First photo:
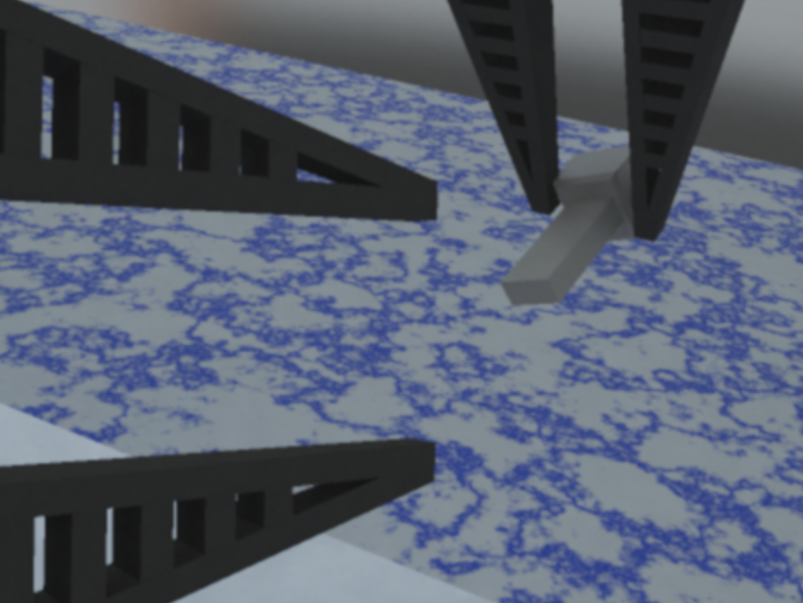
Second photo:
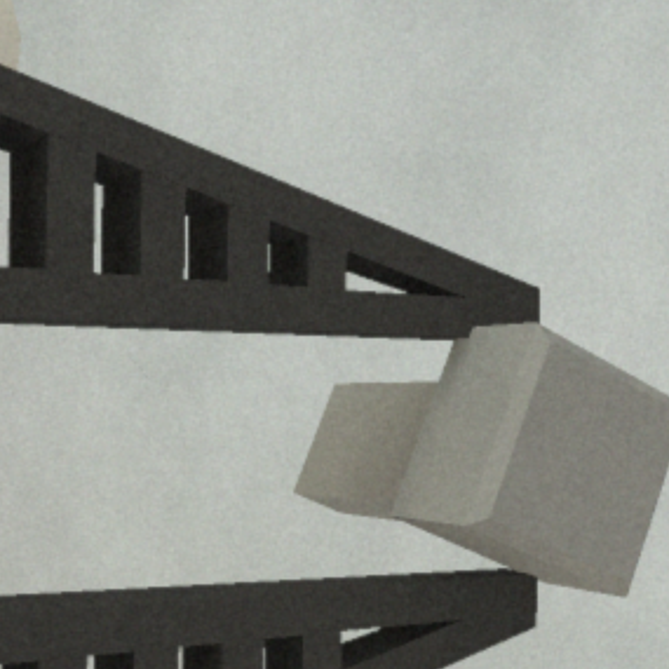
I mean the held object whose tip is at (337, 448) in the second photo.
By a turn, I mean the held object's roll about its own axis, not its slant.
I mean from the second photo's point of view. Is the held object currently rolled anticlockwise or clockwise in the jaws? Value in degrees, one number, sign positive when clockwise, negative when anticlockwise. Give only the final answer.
+22
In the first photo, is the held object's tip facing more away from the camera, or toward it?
toward
